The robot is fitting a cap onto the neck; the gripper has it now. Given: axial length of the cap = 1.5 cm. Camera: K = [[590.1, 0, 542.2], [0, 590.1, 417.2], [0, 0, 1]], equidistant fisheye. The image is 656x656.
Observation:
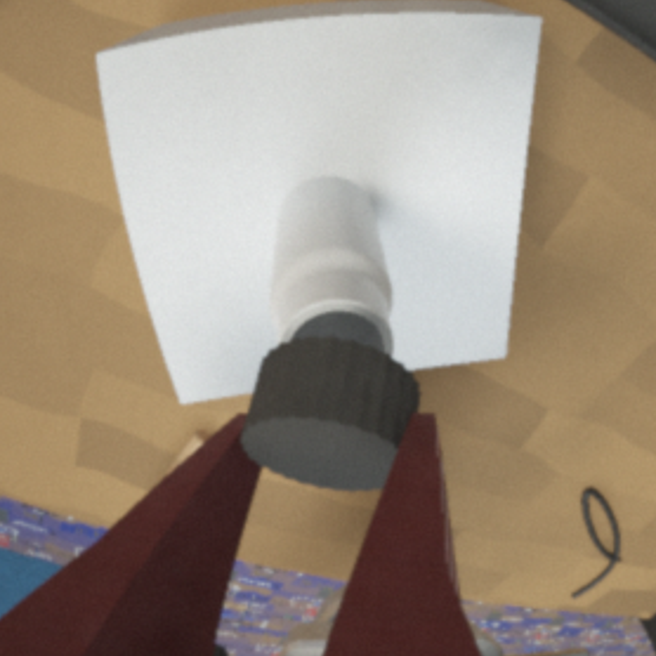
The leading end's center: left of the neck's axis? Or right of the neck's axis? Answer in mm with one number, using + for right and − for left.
0

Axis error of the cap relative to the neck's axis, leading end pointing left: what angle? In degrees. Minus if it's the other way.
-16

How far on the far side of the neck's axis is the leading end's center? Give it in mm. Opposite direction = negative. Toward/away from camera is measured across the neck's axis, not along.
1

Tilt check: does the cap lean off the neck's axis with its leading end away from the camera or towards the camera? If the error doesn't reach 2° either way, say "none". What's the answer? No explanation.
towards

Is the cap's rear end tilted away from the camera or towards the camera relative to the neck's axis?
away
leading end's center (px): (339, 384)
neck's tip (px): (335, 352)
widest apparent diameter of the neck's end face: 114 px
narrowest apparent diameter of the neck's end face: 93 px
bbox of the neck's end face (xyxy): [279, 303, 392, 396]
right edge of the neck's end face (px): (392, 345)
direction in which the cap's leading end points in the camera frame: [0.01, -0.88, 0.47]
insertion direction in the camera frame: [-0.33, -0.67, 0.66]
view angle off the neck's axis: 36°
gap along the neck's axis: 9 mm
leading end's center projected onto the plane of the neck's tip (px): (336, 355)
